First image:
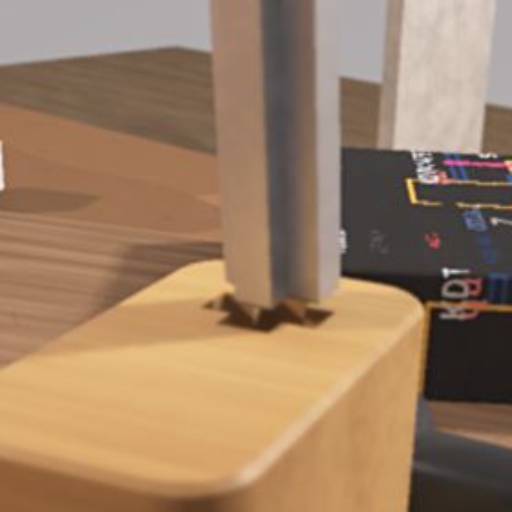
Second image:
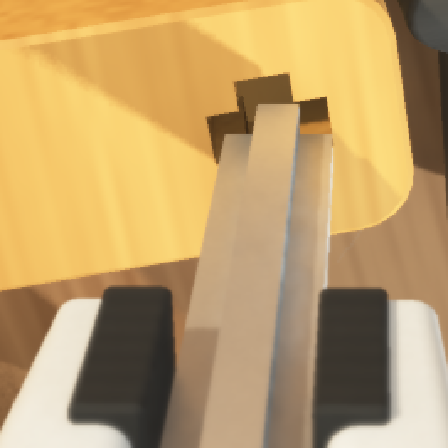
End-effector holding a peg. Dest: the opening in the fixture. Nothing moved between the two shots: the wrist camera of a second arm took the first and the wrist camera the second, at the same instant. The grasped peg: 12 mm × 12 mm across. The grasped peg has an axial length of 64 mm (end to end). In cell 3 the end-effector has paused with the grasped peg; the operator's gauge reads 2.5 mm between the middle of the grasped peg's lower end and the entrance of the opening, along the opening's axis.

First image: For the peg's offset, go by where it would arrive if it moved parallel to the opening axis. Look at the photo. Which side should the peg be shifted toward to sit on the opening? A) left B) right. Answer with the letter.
A
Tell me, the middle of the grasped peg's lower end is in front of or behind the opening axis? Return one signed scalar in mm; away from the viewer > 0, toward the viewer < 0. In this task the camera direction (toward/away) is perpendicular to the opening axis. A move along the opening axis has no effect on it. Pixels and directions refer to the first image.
0.1
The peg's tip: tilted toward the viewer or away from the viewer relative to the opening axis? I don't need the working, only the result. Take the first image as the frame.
Away
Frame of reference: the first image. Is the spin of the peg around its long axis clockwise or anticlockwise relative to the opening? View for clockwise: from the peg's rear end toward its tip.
Clockwise
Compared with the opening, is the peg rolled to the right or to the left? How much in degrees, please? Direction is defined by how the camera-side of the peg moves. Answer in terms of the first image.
Left, 8°
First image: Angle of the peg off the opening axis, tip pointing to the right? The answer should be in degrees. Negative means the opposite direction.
4
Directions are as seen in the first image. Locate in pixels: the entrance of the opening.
[268, 309]
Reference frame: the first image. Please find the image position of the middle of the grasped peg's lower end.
[282, 288]
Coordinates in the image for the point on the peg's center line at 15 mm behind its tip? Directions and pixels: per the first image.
[278, 155]
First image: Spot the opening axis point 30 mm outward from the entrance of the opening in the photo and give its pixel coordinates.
[277, 26]
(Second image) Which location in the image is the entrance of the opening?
[270, 131]
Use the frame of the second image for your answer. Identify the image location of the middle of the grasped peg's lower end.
[279, 150]
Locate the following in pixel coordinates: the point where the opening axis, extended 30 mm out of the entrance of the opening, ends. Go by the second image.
[286, 269]
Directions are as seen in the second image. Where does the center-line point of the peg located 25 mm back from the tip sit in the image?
[264, 266]
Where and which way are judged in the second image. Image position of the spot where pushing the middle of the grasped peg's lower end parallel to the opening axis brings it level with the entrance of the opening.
[278, 140]
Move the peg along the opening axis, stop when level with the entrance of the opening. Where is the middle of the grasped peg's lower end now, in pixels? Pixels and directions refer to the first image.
[281, 310]
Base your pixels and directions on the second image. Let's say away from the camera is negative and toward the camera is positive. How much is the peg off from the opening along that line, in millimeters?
-1.3 mm
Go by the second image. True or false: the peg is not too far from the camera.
False
